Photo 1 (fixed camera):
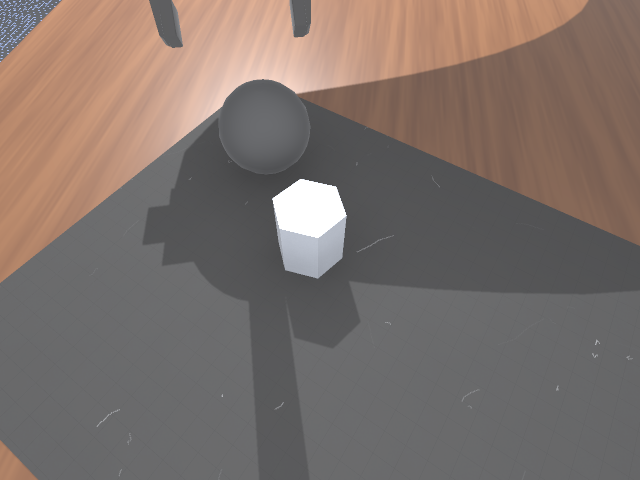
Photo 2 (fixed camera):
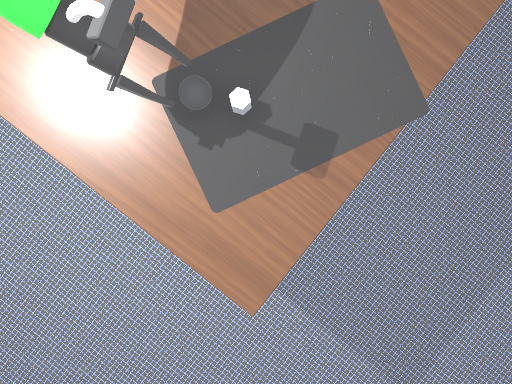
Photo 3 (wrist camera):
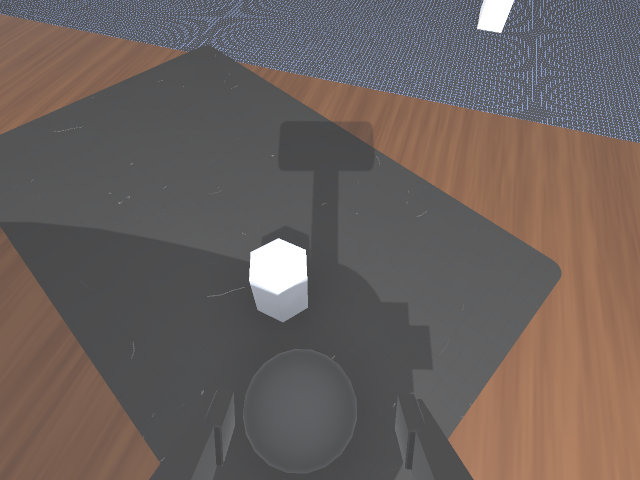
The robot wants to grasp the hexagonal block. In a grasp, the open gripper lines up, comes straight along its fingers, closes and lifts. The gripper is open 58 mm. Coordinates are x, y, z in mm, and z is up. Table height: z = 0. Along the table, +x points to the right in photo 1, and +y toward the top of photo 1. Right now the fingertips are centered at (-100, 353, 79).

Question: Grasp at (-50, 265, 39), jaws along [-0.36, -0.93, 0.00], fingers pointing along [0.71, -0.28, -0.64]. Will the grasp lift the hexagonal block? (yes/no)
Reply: yes
